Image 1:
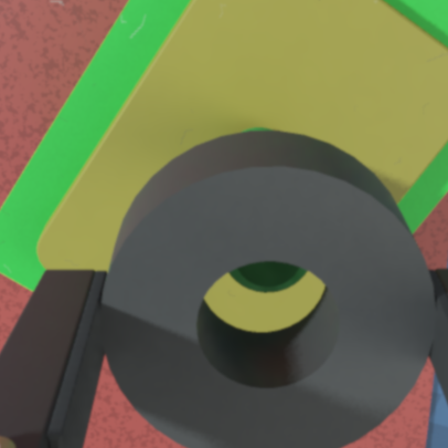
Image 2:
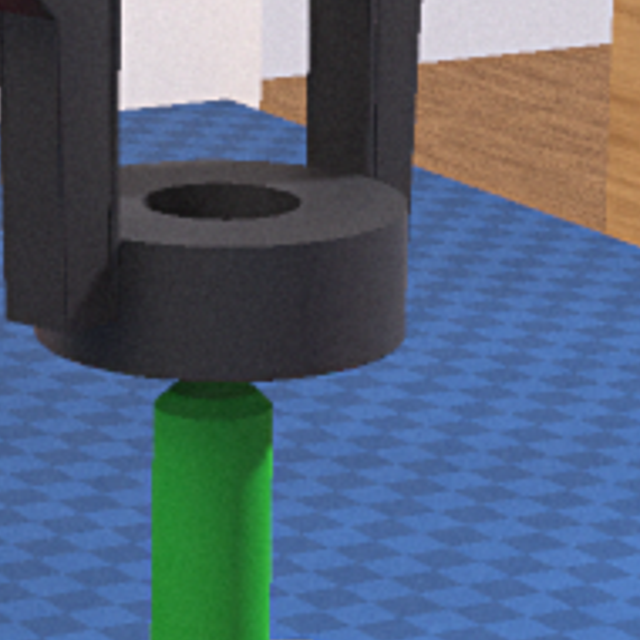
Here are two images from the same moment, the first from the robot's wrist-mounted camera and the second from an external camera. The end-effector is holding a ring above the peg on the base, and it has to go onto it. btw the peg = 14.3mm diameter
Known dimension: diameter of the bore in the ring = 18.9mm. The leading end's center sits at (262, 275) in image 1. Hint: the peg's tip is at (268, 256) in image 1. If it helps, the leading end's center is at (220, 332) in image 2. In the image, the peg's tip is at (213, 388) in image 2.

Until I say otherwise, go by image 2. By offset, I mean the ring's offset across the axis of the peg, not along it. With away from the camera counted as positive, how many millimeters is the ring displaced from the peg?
0.9 mm
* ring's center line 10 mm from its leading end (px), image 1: (265, 305)
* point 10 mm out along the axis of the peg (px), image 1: (271, 284)
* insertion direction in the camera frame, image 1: [-0.01, -0.41, 0.91]
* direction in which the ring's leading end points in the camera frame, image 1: [-0.01, -0.41, 0.91]
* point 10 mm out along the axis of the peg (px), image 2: (214, 307)
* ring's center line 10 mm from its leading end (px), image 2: (221, 251)
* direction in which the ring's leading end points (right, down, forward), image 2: [-0.01, 0.98, 0.21]
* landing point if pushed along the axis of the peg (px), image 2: (219, 386)
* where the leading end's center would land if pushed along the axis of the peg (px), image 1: (261, 256)
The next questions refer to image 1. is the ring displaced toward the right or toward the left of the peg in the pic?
toward the left
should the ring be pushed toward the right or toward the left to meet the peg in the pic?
toward the right
